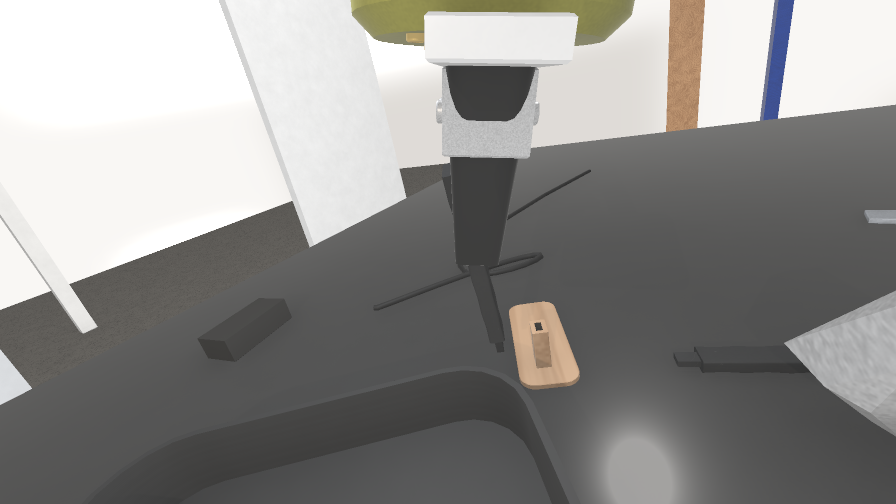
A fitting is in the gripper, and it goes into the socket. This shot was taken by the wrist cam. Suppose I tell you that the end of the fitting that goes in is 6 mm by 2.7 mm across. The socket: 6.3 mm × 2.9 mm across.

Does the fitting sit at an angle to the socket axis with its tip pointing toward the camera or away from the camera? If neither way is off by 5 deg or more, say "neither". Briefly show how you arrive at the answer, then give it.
Tip at (500, 346)
30 mm back along its center line: (484, 289)
If it were straight, that would be at (488, 278)
The difference has a component of 7.9 px toward the camera
At about 1.31 px/mm, that's 7.9 / 1.31 = 6.0 mm
Its upper end leans asin(6.0 / 30) = 12° that way, so its tip points away from the camera
=> Away
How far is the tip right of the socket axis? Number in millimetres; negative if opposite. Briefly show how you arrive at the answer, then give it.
Tip at (500, 346), socket at (538, 326)
Gap along the axis ≈ 7.3 mm
Pushed straight in, it lands at (502, 361)
Its miss has a component of 40.2 px left
Scale that way ≈ 2.4 px/mm
Offset = 40.2 / 2.4 = 16.8 mm
=> -16.8
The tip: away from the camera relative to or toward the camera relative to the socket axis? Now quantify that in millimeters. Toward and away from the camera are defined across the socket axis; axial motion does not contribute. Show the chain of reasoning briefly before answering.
Tip at (500, 346), socket at (538, 326)
Gap along the axis ≈ 7.3 mm
Pushed straight in, it lands at (502, 361)
Its miss has a component of 31.0 px toward the camera
Scale that way ≈ 1.46 px/mm
Offset = 31.0 / 1.46 = 21.2 mm
=> Toward, 21.2 mm
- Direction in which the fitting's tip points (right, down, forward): [0.26, 0.79, 0.55]
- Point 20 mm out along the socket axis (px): (533, 287)
